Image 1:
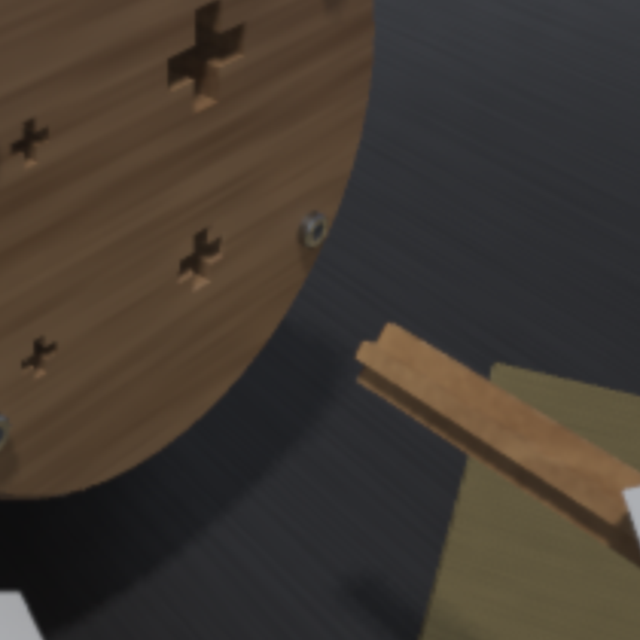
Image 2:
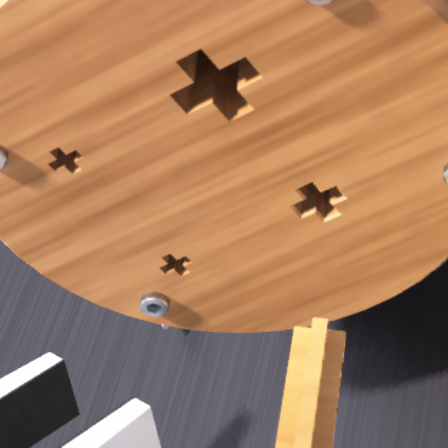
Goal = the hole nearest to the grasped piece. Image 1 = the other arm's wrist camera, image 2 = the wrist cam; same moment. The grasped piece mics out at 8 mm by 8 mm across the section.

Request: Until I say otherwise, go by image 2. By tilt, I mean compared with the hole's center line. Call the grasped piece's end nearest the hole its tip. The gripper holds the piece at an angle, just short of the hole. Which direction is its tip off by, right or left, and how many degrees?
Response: Right, 7 degrees

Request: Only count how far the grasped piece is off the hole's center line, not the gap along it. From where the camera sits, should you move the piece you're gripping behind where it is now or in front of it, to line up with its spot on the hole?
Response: In front

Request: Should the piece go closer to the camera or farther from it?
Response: Closer

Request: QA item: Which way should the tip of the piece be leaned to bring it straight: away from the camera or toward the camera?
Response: The tip should be leaned 4° away from the camera.

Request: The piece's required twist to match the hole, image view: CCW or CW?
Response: CCW

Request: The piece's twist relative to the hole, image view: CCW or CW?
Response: CW

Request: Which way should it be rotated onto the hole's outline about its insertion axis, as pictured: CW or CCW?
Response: CCW
